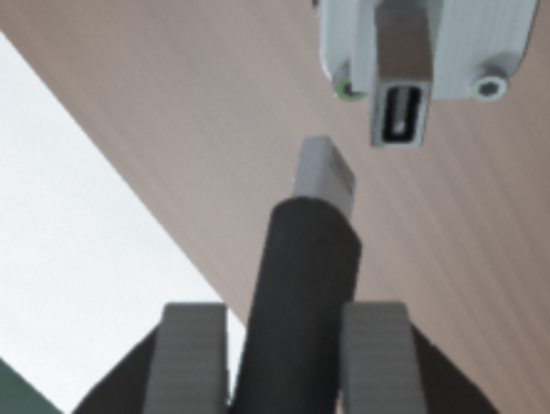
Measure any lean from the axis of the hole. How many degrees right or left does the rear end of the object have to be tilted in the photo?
10° right.
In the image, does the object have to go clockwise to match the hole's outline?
Yes.
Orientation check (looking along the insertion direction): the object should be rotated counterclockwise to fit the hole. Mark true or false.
False
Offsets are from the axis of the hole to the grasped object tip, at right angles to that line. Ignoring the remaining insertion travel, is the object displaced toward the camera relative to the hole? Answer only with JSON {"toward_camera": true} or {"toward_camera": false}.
{"toward_camera": false}
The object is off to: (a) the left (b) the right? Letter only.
a
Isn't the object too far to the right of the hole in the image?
No
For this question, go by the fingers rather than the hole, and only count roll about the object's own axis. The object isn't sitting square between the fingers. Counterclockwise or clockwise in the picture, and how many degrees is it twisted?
Counterclockwise, 26°
